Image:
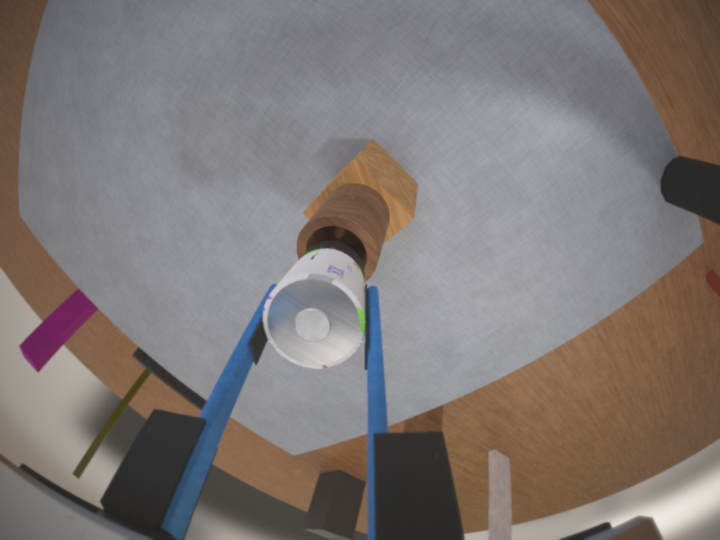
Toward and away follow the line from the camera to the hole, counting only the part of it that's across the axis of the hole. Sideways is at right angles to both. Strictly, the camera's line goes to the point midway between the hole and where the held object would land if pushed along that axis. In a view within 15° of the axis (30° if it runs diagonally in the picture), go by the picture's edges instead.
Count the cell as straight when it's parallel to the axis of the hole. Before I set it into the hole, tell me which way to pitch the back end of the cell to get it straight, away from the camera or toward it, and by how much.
Away from the camera by 21.5°
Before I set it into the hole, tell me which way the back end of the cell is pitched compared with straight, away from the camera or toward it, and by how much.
Toward the camera by 21.5°
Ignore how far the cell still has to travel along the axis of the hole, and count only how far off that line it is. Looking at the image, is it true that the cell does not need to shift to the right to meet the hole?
Yes
